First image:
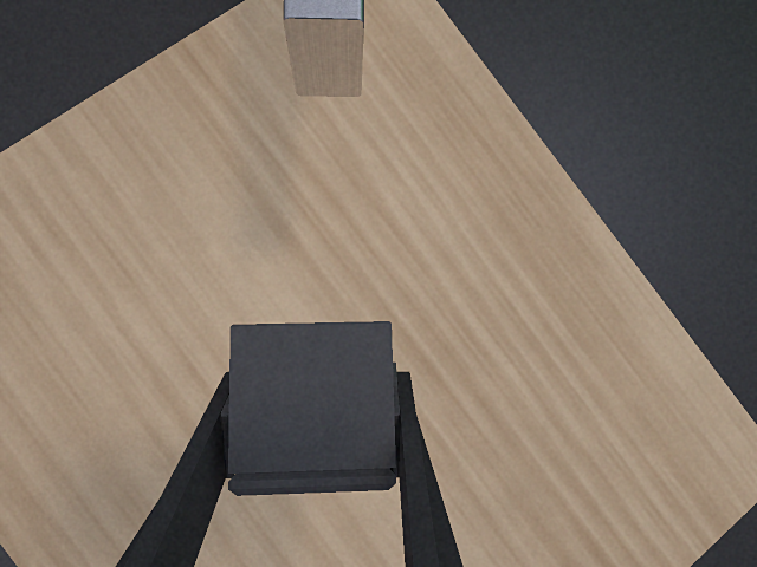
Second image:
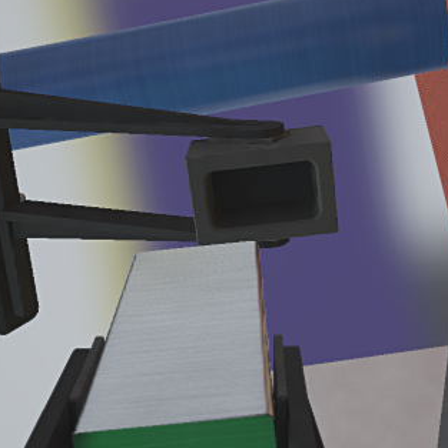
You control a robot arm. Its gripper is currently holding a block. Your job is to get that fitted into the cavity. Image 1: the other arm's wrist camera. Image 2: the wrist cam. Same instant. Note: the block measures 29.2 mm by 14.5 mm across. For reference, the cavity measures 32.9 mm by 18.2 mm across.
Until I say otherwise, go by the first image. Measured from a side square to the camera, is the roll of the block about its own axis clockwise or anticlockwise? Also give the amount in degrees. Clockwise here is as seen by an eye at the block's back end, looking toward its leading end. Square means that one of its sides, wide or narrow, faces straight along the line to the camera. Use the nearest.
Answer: 2.4° clockwise
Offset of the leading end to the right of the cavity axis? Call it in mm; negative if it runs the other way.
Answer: 3
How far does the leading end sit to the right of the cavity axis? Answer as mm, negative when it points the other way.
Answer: 3
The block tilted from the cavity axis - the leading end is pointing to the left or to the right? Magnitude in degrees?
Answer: 1.3° left
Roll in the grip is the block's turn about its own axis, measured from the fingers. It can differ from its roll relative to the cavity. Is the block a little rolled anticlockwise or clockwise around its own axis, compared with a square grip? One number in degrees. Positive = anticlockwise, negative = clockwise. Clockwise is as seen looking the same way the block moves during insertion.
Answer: 5.1
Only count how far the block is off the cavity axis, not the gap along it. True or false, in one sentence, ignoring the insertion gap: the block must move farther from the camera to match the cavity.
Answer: True, it must move farther from the camera.
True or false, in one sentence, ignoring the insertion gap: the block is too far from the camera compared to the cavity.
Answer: False, it is not too far from the camera.
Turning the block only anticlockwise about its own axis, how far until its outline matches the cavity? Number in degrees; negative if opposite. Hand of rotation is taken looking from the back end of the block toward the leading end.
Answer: 0.9
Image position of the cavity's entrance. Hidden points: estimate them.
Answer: (316, 333)
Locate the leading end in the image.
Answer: (326, 62)
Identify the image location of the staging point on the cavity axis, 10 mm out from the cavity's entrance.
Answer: (315, 287)
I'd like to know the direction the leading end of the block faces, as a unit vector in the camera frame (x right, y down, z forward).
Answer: [0.00, 0.98, -0.19]
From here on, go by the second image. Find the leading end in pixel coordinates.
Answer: (199, 275)
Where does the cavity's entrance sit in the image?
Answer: (262, 196)
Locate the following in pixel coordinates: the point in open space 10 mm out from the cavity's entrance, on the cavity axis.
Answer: (263, 205)
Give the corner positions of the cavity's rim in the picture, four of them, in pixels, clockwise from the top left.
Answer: (204, 173), (314, 160), (320, 218), (212, 231)
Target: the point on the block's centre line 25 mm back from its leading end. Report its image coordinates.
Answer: (194, 321)
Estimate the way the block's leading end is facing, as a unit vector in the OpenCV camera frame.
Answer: [0.00, -0.32, 0.95]
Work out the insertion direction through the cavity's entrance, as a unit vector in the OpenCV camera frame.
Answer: [0.02, -0.30, 0.95]
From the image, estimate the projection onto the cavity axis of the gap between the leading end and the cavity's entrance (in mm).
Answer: 53
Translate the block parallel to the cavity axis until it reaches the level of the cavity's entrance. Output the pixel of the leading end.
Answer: (209, 212)
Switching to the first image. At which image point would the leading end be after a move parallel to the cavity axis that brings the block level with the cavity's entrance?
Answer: (330, 325)
